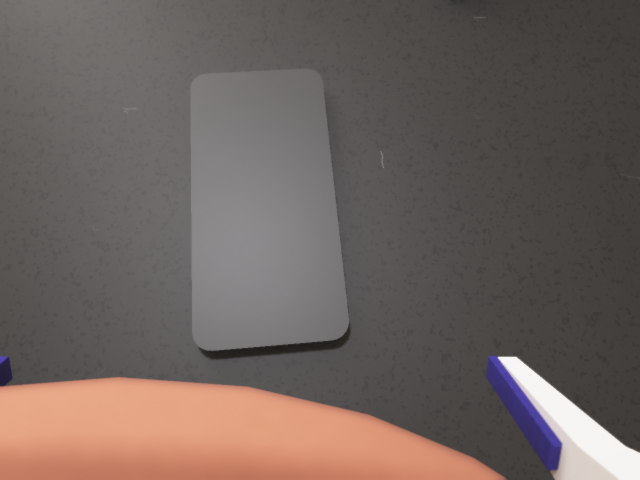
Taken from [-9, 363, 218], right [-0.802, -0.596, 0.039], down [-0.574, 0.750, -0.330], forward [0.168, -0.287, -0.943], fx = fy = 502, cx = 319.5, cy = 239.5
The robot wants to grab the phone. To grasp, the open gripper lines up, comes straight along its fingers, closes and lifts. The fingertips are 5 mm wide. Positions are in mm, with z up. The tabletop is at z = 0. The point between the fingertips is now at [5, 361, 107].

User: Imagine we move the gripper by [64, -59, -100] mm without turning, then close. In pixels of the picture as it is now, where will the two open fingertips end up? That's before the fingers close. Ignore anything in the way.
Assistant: [132, 192] and [355, 195]

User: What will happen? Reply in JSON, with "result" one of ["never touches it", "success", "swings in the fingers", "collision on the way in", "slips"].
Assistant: {"result": "success"}

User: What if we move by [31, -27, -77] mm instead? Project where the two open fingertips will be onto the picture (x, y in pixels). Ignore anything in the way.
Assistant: [118, 278] and [383, 279]

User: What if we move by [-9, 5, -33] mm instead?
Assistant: [87, 415] and [464, 413]

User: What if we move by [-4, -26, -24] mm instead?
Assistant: [144, 306] and [516, 307]

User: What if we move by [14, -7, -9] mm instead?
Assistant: [11, 310] and [438, 311]
